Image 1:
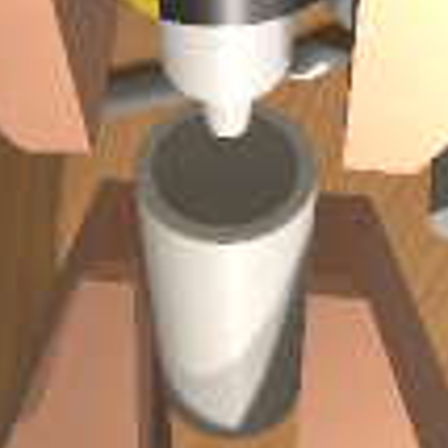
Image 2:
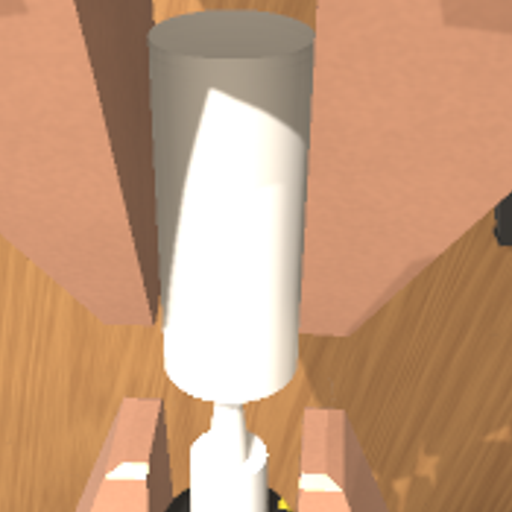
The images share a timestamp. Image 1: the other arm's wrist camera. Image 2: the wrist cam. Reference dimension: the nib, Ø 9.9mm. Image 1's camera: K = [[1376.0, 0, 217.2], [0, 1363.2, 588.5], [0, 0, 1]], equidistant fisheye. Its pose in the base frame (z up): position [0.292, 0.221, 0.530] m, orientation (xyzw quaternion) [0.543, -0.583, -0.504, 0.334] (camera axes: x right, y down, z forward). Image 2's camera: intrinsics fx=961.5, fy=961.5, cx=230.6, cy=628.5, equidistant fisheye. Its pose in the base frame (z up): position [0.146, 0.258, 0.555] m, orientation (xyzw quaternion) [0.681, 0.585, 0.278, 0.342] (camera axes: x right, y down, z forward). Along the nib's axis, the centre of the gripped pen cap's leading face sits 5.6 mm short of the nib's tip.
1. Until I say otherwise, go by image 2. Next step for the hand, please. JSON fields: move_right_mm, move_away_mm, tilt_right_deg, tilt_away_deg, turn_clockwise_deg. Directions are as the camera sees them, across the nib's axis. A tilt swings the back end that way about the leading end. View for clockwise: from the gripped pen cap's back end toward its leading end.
{"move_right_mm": -0.3, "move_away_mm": 0.2, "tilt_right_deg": 0, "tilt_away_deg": 0, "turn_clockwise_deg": 0}
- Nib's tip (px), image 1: (227, 121)
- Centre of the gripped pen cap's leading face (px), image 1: (225, 166)
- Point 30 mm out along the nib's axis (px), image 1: (233, 316)
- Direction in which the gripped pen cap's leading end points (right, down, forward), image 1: [-0.02, -0.30, -0.95]
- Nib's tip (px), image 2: (228, 401)
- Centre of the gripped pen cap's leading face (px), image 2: (231, 362)
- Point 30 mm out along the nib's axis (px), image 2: (228, 156)
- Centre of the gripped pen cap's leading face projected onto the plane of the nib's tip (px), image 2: (231, 402)
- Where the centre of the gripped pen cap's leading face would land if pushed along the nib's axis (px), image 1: (223, 123)
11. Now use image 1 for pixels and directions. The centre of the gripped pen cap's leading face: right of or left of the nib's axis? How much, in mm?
0 mm
